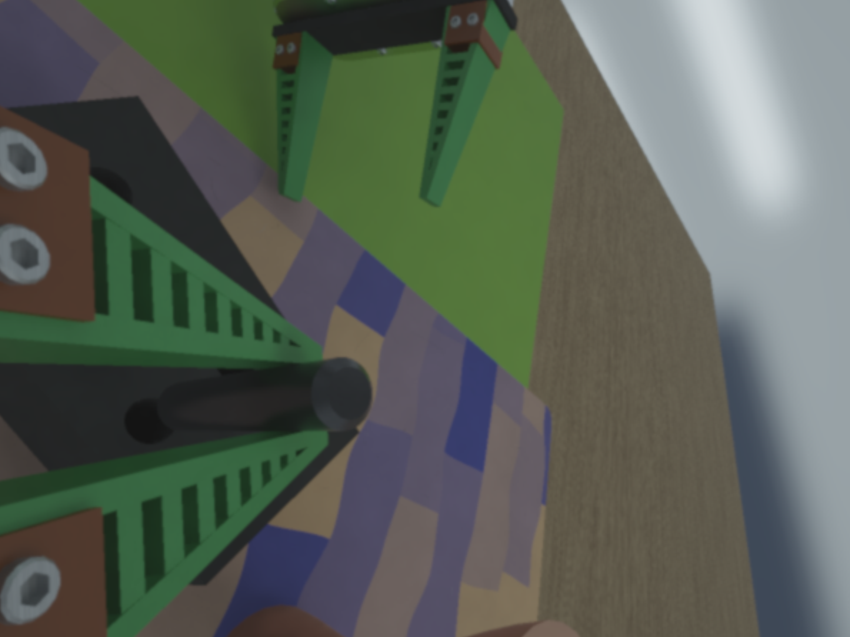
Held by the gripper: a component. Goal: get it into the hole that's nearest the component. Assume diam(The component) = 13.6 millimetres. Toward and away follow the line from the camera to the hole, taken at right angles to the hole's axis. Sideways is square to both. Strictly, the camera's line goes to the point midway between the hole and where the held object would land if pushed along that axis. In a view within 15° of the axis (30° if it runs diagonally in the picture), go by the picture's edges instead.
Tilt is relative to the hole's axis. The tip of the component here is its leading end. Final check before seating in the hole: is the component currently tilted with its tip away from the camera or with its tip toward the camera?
It is tilted with its tip 6° away from the camera.

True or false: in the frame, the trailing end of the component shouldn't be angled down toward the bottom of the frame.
True

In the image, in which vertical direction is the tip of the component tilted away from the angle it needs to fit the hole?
Up
